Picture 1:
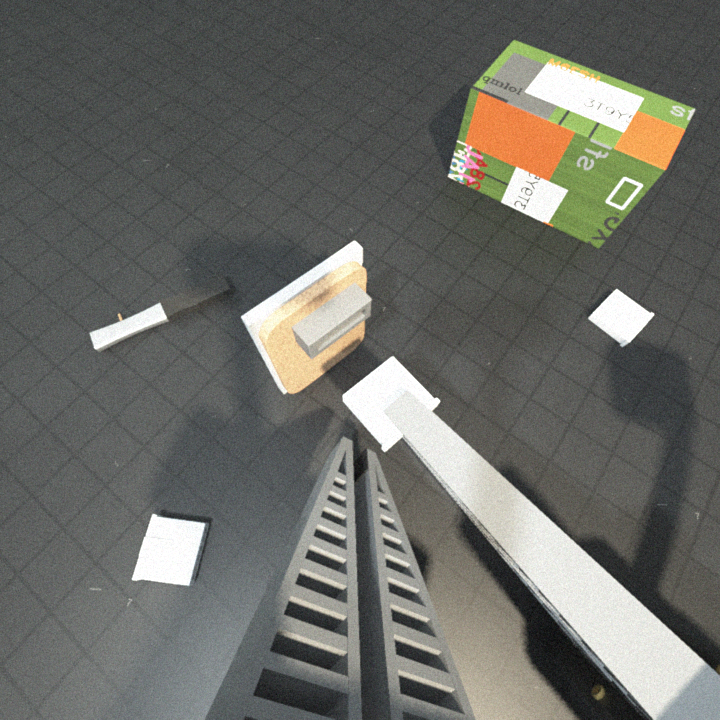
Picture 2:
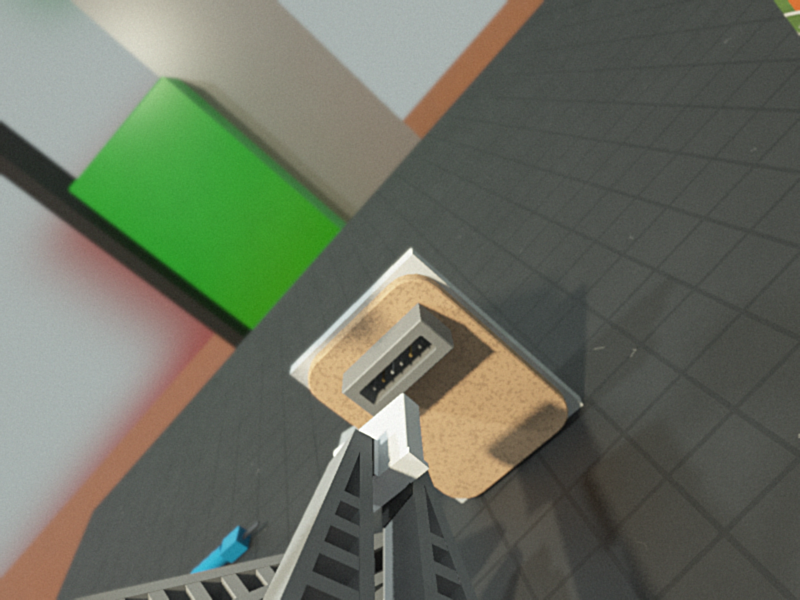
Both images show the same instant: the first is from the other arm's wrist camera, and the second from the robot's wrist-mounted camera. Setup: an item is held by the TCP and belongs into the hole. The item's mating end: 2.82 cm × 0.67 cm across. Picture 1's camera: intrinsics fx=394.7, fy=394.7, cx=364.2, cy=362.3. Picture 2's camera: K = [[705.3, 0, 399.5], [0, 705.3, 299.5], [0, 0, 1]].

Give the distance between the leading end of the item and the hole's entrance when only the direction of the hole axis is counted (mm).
26.3
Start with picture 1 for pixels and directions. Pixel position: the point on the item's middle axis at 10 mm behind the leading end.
[383, 395]
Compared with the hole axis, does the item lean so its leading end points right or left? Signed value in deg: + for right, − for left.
0
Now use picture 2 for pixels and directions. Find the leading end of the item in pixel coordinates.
[375, 429]
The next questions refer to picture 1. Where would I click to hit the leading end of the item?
[367, 378]
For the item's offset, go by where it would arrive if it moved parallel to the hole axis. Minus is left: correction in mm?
6.1 mm
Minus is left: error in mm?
-6.1 mm
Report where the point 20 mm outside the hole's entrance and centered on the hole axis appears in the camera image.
[370, 360]
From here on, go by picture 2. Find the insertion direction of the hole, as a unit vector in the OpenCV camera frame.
[-0.03, -0.43, 0.90]
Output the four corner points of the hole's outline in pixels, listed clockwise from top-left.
[358, 392], [420, 334], [437, 348], [374, 405]
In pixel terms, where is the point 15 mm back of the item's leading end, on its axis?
[376, 462]
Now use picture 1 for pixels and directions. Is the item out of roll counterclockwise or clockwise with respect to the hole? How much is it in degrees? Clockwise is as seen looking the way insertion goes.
2° clockwise
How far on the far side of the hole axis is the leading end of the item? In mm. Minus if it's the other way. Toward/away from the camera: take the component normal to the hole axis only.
-4.6
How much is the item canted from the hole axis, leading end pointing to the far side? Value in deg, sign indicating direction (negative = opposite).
0
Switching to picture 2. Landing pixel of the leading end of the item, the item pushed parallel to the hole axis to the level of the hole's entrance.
[375, 380]
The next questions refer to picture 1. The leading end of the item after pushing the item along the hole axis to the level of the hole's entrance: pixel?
[329, 336]
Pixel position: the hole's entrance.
[341, 330]
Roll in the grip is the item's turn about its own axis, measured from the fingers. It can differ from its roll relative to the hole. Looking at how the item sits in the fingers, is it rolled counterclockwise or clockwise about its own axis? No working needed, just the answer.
clockwise
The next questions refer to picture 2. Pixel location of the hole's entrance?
[397, 370]
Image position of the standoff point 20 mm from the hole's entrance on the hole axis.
[399, 406]
